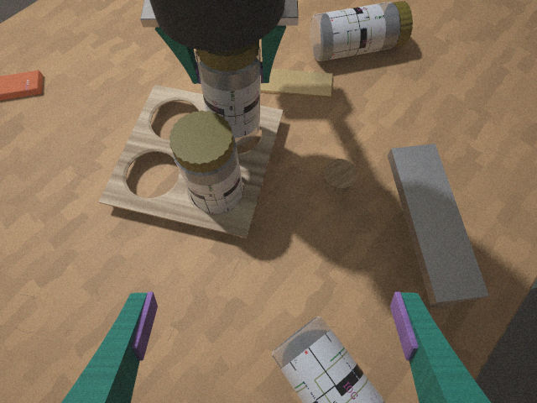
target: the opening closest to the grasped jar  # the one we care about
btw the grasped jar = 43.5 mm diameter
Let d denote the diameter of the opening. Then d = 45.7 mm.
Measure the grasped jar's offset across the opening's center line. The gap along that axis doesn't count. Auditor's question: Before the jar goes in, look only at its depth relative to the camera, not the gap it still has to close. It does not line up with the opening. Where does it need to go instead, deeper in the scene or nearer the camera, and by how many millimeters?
Deeper in the scene, 5.2 mm
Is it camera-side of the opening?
Yes.
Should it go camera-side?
No.
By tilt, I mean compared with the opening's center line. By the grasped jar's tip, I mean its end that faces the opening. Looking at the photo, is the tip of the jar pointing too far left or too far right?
It's pointing too far left.
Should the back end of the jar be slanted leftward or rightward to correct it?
It should be slanted leftward.
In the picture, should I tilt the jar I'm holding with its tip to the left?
No
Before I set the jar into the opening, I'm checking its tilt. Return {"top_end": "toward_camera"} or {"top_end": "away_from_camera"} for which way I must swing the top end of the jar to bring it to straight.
{"top_end": "toward_camera"}
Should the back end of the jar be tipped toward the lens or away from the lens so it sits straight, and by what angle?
Toward the lens, 3°
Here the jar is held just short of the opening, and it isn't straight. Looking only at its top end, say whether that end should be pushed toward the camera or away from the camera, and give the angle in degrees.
Toward the camera, 3°
